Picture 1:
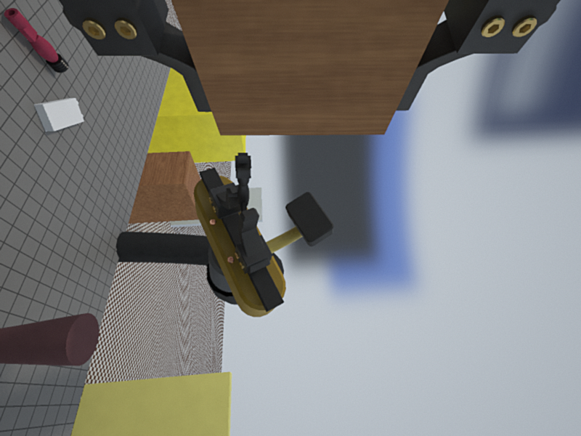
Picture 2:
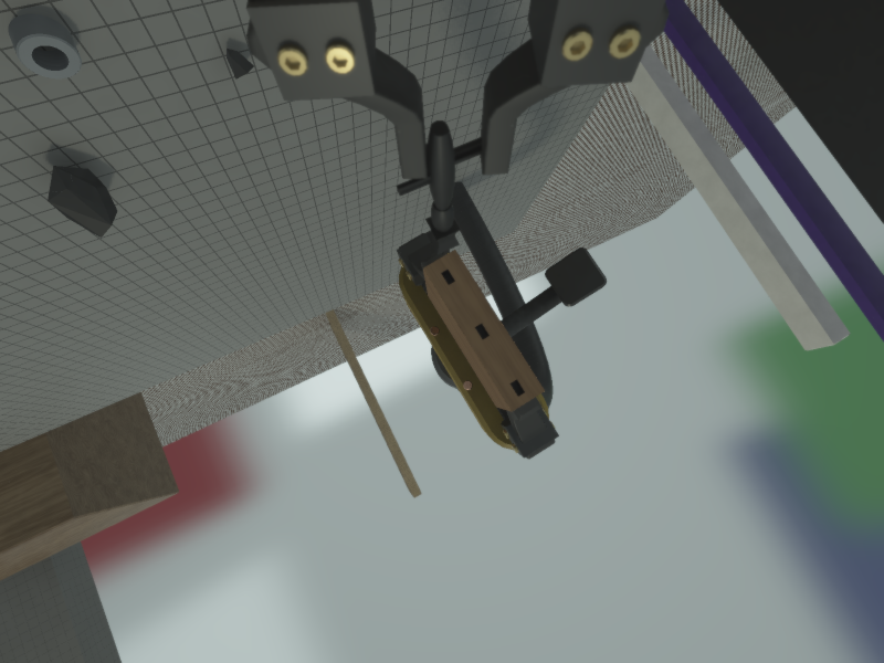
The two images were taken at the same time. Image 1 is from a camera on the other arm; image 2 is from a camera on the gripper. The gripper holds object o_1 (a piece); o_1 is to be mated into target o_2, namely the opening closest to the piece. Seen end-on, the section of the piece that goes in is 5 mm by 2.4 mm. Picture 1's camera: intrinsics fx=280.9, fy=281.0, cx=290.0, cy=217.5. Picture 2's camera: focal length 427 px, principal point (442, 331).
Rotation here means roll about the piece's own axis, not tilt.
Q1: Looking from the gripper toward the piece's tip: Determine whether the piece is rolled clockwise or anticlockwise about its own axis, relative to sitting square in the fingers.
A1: anticlockwise

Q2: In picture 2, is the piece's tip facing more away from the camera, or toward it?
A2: away
